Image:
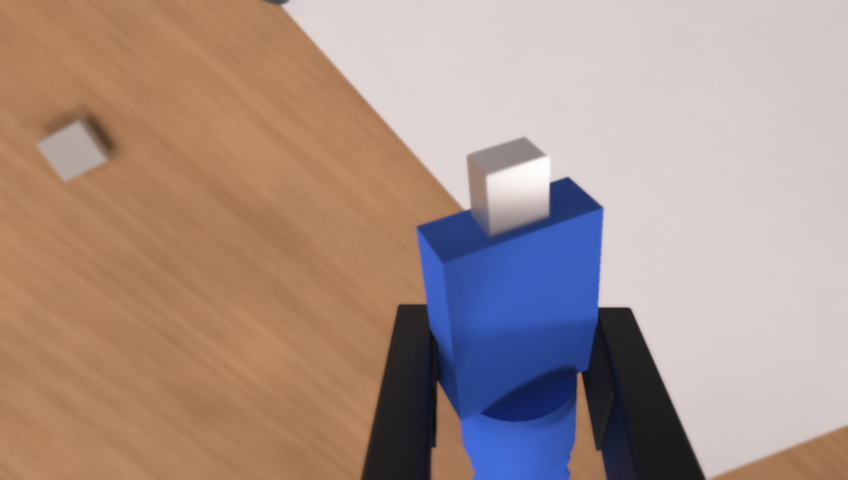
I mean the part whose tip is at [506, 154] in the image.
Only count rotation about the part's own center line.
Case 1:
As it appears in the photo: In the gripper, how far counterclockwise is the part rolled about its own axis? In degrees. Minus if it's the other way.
+23.5
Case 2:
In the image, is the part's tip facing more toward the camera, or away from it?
toward
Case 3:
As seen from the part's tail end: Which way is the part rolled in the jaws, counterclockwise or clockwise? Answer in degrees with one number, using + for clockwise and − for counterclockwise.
+23.5
